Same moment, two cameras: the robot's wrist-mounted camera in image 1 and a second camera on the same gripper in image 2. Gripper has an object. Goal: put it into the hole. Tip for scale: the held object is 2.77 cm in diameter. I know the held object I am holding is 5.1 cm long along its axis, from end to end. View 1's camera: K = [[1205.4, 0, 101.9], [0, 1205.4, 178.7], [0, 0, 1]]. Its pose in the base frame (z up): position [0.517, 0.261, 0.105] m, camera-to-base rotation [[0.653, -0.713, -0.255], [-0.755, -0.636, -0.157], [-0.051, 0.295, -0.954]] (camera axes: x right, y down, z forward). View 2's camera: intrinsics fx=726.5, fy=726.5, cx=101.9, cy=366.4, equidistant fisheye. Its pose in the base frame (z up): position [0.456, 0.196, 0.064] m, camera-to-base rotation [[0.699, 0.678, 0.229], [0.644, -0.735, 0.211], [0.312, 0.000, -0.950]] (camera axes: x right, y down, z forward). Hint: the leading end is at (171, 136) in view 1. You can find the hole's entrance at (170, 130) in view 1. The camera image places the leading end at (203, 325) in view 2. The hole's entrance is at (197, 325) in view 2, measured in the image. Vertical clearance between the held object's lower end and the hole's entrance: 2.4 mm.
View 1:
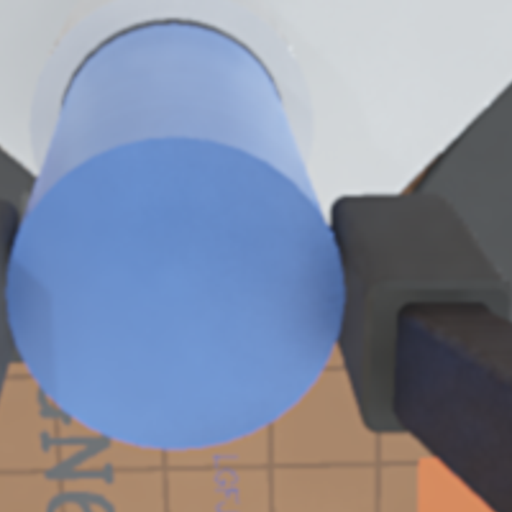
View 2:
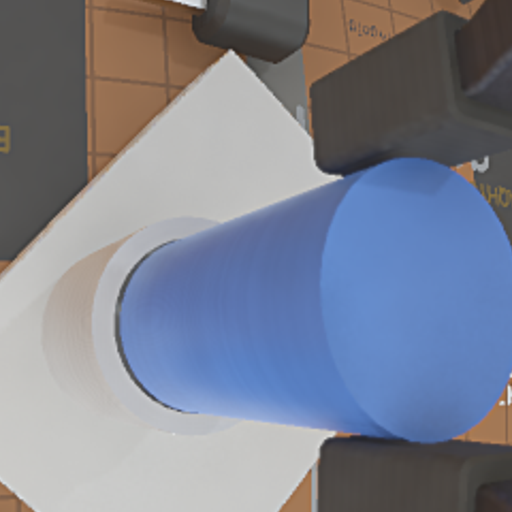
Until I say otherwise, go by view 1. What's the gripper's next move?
It's lined up and straight, so guide it straight in.
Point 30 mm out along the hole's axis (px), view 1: (171, 207)
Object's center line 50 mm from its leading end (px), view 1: (174, 293)
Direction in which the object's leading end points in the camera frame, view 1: [0.05, -0.29, 0.95]
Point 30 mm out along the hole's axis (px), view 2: (301, 312)
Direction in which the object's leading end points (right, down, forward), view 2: [-0.31, 0.00, 0.95]
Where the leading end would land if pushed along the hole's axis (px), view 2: (196, 325)
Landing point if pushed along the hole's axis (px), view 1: (171, 131)
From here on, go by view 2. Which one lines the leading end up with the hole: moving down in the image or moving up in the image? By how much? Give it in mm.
0 mm
